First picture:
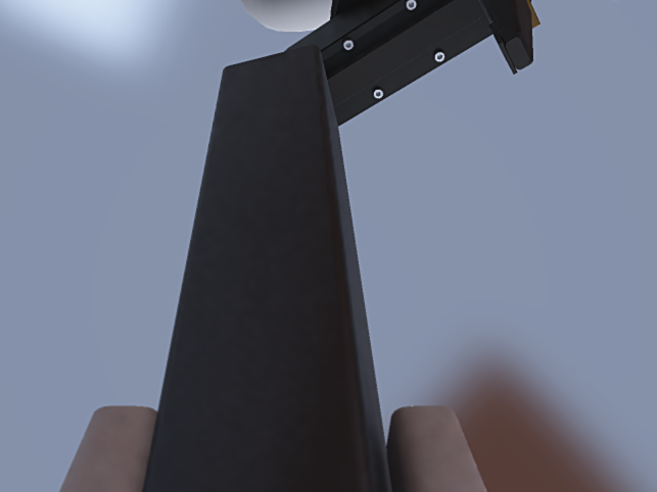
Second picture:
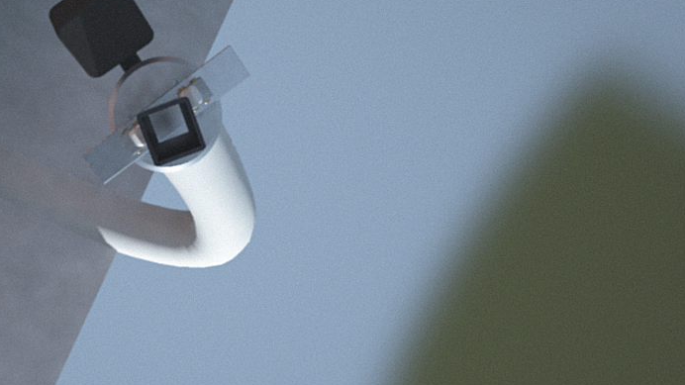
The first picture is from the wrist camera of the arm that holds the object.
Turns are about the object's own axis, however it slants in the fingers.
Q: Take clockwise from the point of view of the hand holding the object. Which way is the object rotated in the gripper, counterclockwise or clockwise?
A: counterclockwise

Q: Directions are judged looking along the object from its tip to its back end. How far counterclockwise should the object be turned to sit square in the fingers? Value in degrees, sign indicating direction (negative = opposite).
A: 16

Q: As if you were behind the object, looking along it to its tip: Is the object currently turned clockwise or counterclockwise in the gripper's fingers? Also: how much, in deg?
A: 16° counterclockwise

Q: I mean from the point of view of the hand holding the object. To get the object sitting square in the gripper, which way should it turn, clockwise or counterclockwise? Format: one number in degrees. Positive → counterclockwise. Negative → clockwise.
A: -16
